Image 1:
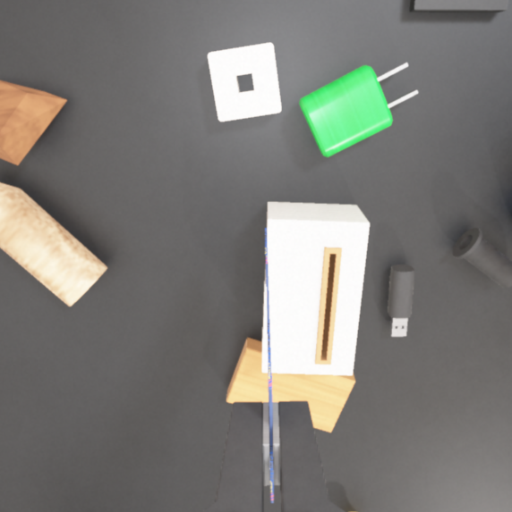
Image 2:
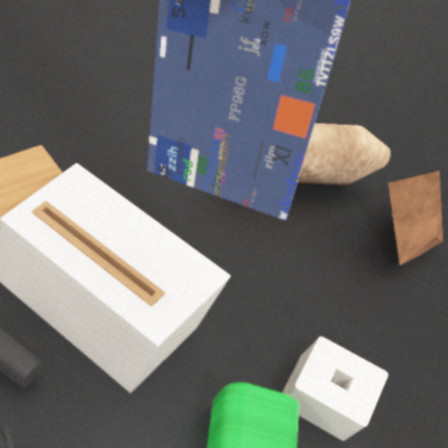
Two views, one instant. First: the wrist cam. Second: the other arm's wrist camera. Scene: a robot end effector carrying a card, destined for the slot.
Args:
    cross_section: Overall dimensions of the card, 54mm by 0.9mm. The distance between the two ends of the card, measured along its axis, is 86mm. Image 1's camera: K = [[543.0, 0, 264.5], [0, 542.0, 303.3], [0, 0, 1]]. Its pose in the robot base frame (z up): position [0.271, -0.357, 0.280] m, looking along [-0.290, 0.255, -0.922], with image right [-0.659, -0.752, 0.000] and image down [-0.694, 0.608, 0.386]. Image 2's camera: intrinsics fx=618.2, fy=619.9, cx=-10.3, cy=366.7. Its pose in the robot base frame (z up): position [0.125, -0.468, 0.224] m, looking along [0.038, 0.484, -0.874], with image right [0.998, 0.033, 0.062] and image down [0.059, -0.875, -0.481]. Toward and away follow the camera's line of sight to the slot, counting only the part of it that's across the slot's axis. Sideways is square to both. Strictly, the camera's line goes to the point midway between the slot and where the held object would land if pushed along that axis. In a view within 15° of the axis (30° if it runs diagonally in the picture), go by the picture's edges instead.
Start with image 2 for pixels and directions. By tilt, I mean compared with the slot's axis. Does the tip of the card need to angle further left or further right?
Further left

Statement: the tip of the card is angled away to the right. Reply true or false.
true

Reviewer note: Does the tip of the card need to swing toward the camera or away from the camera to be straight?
The tip needs to swing 4° away from the camera.
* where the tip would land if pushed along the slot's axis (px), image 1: (266, 264)

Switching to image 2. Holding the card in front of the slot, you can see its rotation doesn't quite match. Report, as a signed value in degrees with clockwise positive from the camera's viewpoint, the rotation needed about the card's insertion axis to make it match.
+3 degrees

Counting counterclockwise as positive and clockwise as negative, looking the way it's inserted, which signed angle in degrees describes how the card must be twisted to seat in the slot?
-3°
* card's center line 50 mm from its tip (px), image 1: (269, 367)
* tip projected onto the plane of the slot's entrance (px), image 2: (188, 241)
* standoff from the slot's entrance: 26 mm
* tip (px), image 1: (267, 284)
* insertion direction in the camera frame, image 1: [0.00, -0.39, 0.92]
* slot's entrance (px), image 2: (97, 249)
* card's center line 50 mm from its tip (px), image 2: (237, 52)
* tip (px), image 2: (212, 193)
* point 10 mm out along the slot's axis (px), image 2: (102, 231)
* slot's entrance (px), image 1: (328, 309)

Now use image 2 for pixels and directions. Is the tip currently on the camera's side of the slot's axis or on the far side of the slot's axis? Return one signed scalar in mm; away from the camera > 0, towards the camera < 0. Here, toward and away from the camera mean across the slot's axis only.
21

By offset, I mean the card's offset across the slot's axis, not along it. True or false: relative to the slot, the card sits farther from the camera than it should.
True
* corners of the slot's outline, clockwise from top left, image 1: (329, 253), (336, 254), (326, 360), (320, 360)
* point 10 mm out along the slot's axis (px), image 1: (330, 317)
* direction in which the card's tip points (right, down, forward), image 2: [0.13, 0.62, 0.78]
